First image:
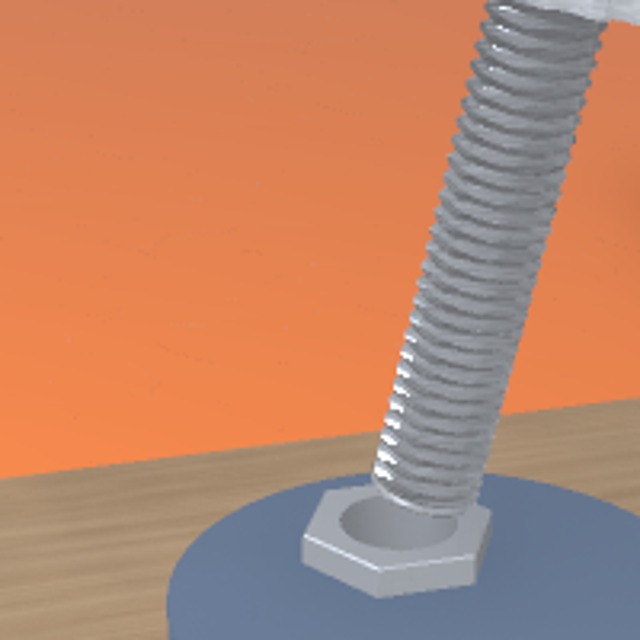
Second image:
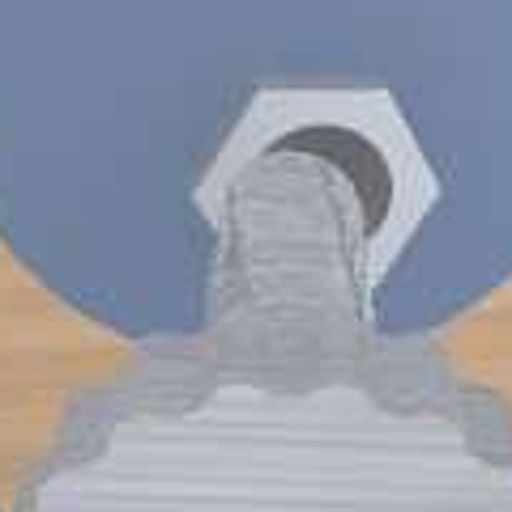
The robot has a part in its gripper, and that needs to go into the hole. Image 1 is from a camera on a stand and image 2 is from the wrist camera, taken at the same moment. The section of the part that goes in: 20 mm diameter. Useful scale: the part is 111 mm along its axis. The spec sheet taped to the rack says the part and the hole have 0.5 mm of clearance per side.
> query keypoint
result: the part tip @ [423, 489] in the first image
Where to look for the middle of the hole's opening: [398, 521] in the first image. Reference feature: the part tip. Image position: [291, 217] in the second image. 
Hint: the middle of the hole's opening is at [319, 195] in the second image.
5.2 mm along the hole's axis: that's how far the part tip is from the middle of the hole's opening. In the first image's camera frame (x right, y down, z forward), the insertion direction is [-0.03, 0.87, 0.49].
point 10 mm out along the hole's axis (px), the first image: [400, 471]
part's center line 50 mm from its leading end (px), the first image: [490, 231]
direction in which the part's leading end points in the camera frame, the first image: [-0.22, 0.84, 0.50]
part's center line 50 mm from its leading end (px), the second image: [290, 358]
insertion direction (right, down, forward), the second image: [-0.26, -0.46, 0.85]
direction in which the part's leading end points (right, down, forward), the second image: [-0.10, -0.39, 0.92]
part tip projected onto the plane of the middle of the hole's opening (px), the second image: [284, 202]
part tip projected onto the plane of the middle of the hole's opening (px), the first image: [422, 515]

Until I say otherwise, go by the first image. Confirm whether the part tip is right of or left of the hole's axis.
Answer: right

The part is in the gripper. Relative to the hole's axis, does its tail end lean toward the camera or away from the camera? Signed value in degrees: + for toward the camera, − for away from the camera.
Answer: 1.3

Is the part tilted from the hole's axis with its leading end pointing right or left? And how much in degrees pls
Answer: left, 10.8°

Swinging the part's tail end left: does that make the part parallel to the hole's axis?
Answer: yes

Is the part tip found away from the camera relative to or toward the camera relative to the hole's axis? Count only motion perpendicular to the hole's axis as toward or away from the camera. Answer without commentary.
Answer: away

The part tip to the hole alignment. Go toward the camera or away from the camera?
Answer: toward
